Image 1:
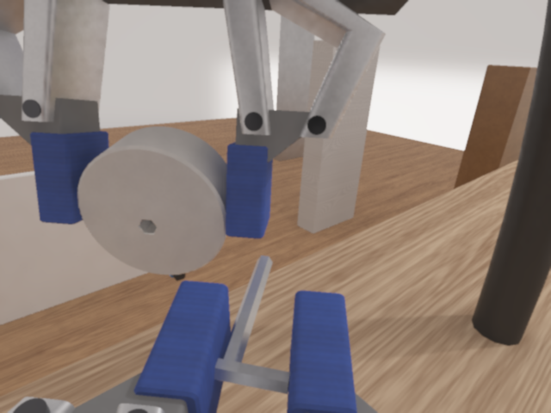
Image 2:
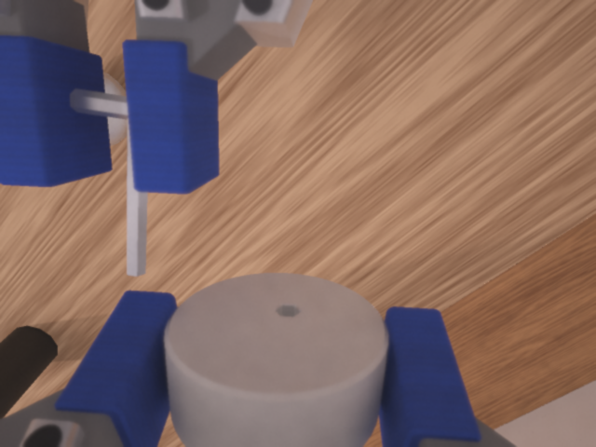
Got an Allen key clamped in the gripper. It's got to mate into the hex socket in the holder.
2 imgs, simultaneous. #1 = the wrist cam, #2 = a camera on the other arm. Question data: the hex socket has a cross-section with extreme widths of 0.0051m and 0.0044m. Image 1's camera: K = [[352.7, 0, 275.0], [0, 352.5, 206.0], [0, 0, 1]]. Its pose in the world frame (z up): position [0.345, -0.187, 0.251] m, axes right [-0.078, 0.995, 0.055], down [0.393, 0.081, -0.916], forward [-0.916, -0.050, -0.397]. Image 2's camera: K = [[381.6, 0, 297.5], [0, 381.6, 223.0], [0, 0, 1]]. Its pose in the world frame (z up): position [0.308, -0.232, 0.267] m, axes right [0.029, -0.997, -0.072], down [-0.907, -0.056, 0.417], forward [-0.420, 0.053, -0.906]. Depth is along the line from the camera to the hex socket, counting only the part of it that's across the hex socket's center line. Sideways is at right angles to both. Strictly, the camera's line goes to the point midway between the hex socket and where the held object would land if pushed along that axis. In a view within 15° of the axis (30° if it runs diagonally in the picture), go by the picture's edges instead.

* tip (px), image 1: (265, 260)
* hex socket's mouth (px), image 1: (147, 227)
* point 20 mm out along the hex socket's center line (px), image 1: (113, 275)
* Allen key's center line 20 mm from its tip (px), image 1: (246, 315)
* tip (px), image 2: (136, 273)
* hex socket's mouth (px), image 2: (287, 309)
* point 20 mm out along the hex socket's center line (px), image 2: (290, 213)
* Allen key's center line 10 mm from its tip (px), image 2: (136, 229)
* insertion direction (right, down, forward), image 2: [-0.04, 0.95, 0.30]
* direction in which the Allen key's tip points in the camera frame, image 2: [-0.14, 0.94, 0.31]
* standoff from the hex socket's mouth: 3.2 mm
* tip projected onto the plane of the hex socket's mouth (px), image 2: (137, 286)
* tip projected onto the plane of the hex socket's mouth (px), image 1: (266, 253)
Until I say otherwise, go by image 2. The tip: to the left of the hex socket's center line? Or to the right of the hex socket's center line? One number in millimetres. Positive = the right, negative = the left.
-30.2
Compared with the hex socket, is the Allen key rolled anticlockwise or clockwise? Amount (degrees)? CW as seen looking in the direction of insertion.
0°
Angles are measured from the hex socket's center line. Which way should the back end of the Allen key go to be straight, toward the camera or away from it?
Away from the camera, by 2°.
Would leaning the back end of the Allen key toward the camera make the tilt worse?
Yes
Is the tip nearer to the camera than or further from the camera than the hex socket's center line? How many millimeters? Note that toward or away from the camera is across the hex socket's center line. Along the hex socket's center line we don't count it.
further, 15.3 mm
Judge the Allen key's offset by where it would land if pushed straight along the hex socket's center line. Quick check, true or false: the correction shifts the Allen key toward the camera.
True
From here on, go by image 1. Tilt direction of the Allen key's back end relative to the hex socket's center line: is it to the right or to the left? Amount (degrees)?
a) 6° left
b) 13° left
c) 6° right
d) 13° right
a
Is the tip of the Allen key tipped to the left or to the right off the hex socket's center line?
right
